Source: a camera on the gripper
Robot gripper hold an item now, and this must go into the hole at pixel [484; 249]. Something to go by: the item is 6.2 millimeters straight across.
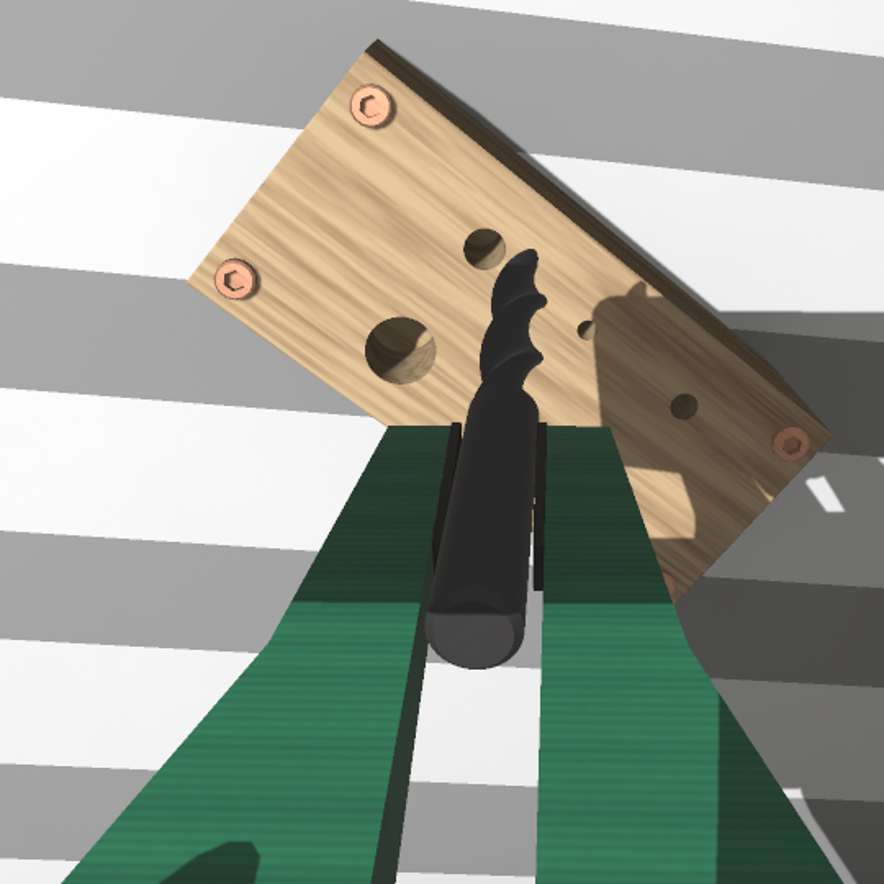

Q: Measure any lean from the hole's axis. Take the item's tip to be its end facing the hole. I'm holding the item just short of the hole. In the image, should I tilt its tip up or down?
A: Down
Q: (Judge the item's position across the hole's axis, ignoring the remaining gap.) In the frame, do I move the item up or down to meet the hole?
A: down
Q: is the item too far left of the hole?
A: no
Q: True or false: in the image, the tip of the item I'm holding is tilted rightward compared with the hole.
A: True
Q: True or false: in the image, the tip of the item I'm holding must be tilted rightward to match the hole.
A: False
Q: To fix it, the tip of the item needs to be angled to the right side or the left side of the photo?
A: It needs to be angled to the left side.
